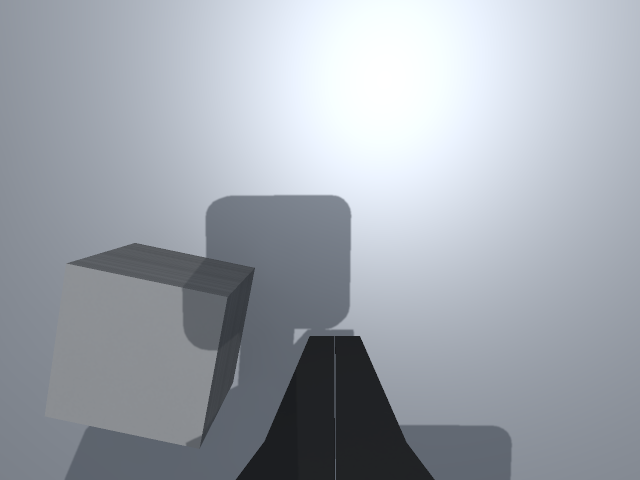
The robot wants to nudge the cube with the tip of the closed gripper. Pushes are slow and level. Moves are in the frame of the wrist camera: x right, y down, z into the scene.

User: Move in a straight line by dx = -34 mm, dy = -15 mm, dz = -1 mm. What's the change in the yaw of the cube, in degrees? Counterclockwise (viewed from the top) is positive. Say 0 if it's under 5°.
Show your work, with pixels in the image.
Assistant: The push goes from [334, 357] to [212, 304].
In the image, it goes mostly left.
The center of mass is at [163, 332]. Projected to the push's height, it's at [173, 323].
The push's line passes above the center of mass.
Pushing left, above the center of mass, turns it counterclockwise.
Answer: 11

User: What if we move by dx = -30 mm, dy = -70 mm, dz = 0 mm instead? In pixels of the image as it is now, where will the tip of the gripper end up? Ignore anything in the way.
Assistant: [229, 108]
